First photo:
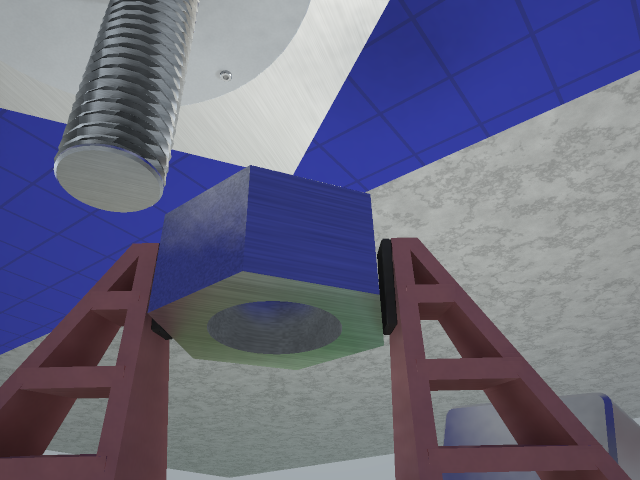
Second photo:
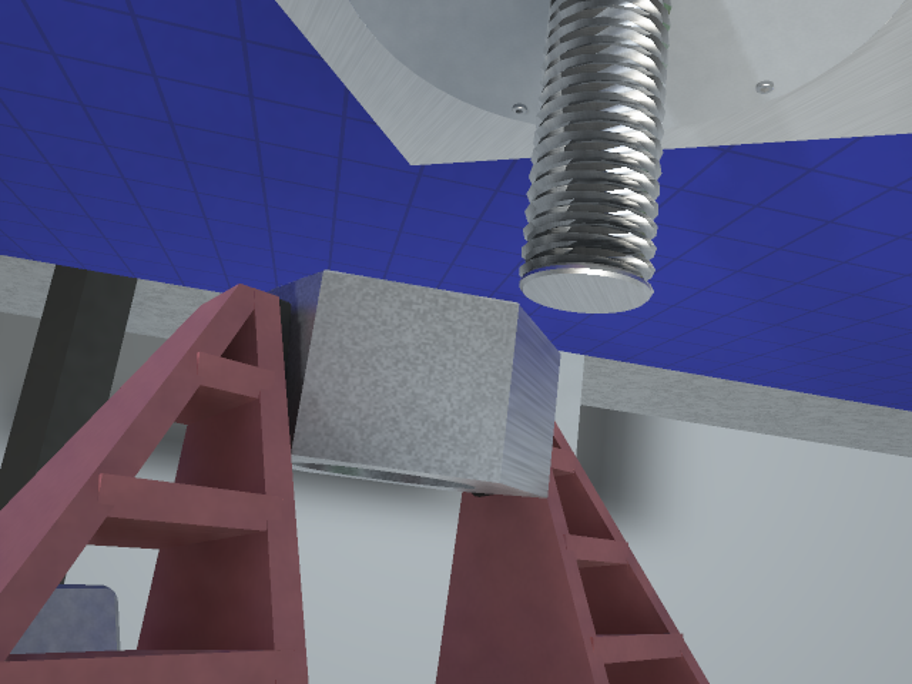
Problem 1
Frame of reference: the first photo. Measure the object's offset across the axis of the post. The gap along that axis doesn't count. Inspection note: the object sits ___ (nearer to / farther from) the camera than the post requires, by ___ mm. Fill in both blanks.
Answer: Nearer to, 13.6 mm
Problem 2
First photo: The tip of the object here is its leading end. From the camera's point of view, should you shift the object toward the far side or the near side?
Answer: The far side
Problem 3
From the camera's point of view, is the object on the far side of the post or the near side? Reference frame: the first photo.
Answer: The near side
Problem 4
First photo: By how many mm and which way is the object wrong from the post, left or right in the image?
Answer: 35.7 mm right
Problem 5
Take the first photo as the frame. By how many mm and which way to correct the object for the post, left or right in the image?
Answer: 35.7 mm left
